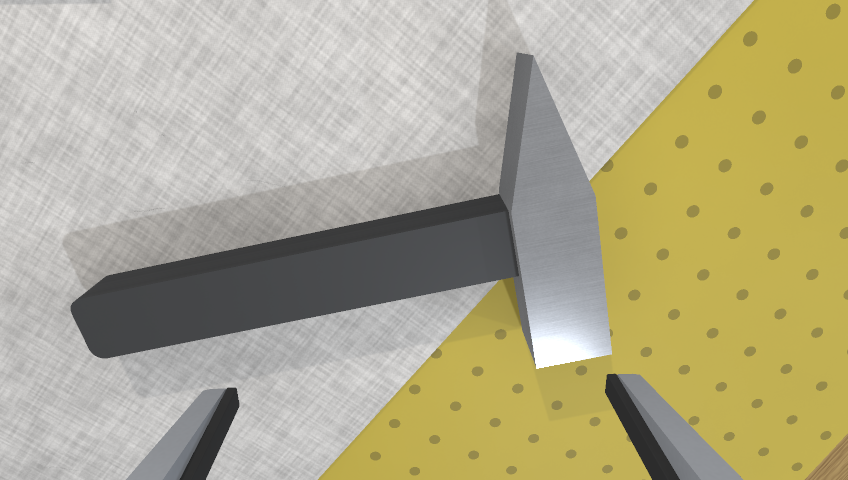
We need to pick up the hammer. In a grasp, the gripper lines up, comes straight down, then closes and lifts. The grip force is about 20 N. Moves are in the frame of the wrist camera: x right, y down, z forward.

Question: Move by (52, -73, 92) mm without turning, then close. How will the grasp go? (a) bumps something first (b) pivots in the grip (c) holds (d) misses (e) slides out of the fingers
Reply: b

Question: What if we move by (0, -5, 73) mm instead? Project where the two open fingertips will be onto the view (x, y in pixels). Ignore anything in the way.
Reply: (310, 320) and (534, 312)

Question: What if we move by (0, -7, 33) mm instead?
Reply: (280, 333) and (564, 323)

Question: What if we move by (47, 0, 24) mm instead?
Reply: (459, 368) and (760, 357)

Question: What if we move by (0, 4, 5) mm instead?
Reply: (246, 406) and (597, 393)

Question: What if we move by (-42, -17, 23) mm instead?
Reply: (100, 301) and (406, 291)

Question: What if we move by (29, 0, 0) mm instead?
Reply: (379, 395) and (744, 382)

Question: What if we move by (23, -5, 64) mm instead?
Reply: (377, 325) and (611, 317)

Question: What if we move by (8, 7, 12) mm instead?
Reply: (290, 414) and (622, 402)
